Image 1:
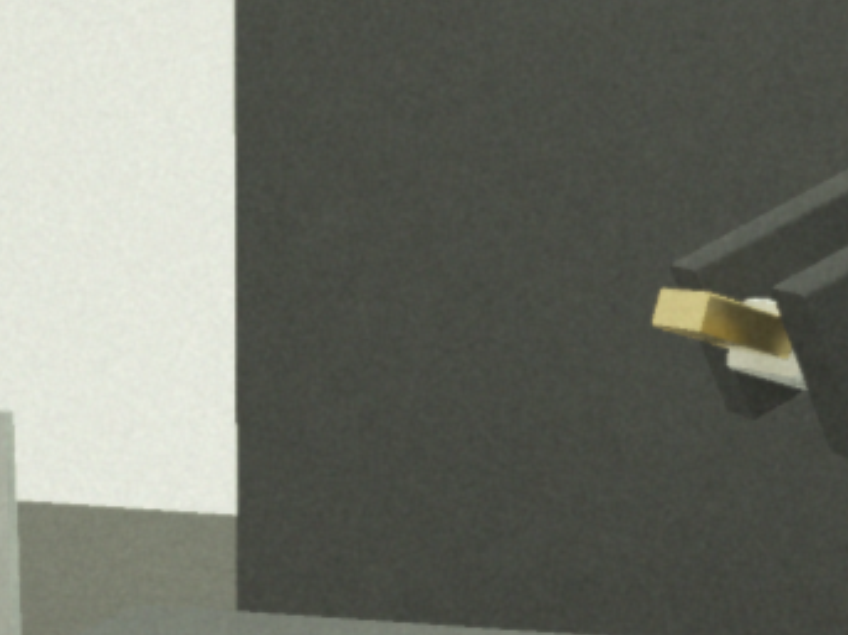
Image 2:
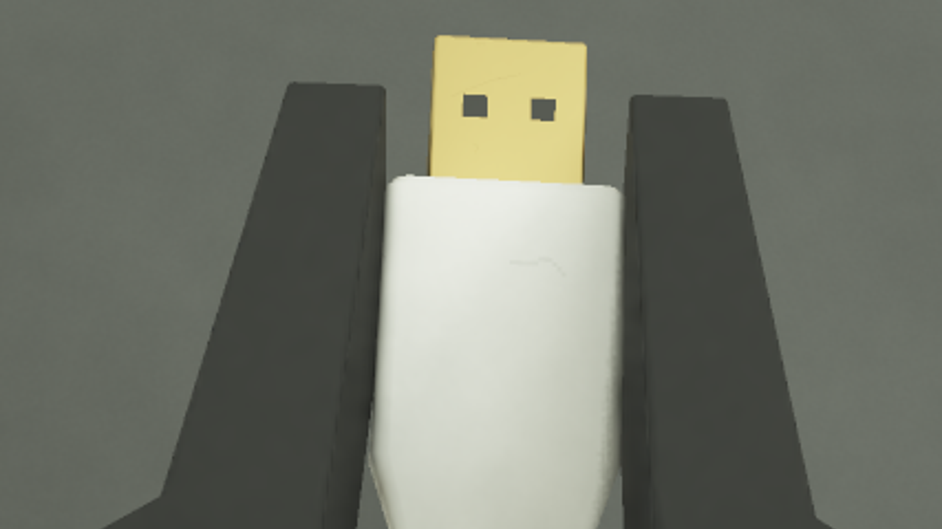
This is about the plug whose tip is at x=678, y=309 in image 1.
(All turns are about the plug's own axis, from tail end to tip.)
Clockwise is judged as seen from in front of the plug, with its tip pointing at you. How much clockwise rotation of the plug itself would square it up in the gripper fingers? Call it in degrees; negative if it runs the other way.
3.9

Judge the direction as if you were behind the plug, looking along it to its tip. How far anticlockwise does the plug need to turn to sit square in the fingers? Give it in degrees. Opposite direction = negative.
3.9

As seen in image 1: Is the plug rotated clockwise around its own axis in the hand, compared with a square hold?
No
